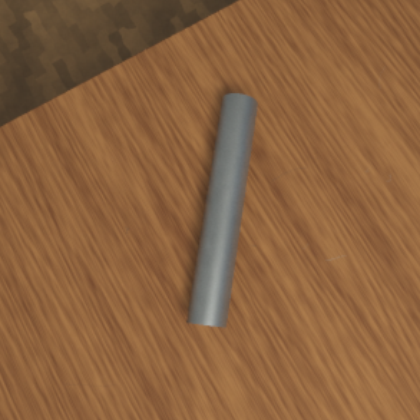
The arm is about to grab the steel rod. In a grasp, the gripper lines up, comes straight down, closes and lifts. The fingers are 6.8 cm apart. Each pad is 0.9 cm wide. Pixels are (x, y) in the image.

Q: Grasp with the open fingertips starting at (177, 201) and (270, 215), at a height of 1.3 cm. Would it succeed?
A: Yes.
